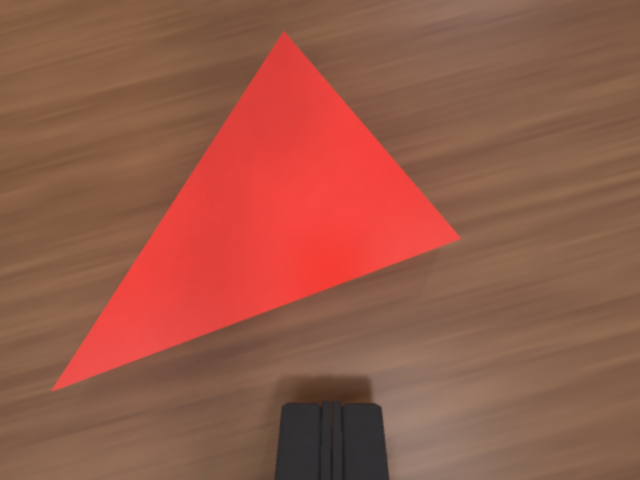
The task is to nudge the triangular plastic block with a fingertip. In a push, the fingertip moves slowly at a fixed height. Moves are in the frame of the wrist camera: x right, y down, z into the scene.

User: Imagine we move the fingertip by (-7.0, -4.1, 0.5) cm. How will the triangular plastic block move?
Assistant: It slides, and turns clockwise by about 35° (seen from above).
